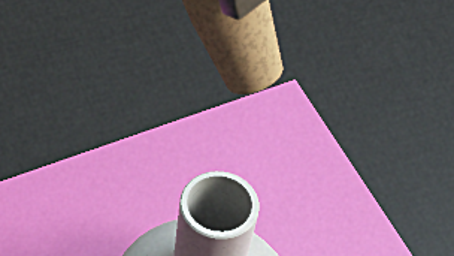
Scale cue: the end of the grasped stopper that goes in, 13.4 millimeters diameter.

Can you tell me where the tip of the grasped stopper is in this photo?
[254, 76]

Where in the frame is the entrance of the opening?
[219, 203]

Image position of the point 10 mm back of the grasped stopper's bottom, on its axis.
[236, 29]

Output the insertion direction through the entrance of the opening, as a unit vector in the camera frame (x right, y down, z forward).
[0.01, 0.51, 0.86]

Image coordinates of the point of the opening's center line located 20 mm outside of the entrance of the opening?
[229, 148]

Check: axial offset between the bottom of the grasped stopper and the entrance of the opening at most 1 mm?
No

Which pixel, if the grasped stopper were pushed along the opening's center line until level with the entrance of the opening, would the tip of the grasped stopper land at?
[232, 185]

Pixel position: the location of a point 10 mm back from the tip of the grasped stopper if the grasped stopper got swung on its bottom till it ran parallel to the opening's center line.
[262, 38]

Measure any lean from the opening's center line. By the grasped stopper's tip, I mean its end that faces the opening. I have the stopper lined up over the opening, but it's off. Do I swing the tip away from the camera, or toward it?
Away from the camera.

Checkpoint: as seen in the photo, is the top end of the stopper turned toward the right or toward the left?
left

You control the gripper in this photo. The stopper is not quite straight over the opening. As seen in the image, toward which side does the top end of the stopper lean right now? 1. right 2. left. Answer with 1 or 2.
2

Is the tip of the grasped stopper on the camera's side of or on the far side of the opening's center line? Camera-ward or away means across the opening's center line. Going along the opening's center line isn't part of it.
Far side

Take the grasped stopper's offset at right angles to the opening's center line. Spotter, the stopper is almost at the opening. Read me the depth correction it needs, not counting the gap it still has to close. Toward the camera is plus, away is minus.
+4.9 mm

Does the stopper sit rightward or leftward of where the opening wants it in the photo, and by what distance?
Rightward, 2.0 mm

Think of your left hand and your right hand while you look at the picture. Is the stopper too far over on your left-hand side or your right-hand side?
It's too far over on the right-hand side.
